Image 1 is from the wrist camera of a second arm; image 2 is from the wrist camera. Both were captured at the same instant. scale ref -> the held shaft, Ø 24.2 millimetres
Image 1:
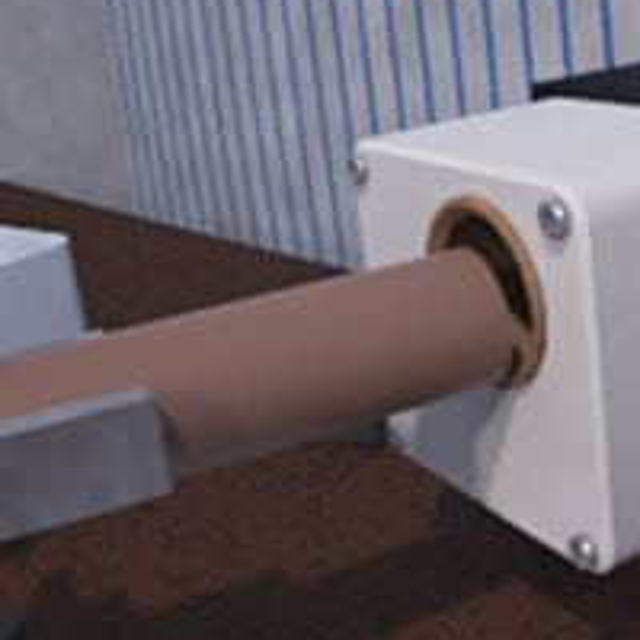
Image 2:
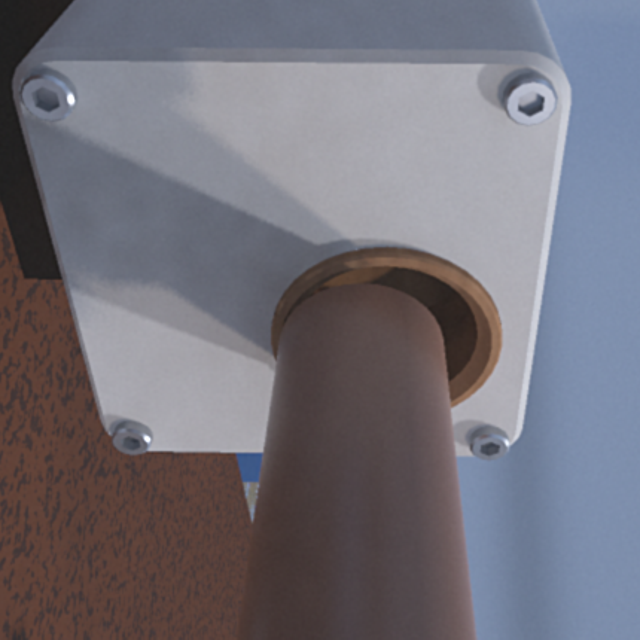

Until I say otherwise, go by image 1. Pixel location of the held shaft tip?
(474, 316)
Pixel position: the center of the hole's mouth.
(477, 295)
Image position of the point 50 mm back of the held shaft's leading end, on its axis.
(194, 393)
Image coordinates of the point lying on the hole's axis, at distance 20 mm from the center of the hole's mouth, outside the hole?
(375, 328)
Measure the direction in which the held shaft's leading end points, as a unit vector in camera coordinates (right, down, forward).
[0.85, -0.20, 0.49]
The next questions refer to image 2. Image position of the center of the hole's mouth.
(386, 346)
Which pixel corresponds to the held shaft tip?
(361, 349)
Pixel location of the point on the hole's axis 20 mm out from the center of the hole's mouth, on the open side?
(385, 457)
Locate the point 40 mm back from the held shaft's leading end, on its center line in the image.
(357, 602)
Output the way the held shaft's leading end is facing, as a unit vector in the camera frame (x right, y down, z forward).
[0.00, -0.50, 0.86]
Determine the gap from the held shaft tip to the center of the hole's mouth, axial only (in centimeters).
0.10 cm
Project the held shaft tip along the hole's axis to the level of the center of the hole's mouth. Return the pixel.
(361, 345)
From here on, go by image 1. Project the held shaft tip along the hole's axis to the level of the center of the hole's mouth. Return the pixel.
(479, 314)
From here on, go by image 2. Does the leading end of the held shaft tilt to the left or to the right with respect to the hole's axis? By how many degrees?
Left, 1 degree
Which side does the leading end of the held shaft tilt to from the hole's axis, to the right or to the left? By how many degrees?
Left, 1 degree
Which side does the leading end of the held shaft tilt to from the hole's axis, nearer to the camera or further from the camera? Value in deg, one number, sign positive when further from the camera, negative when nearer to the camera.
4
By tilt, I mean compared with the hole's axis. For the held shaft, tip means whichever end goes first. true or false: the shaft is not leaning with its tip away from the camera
false
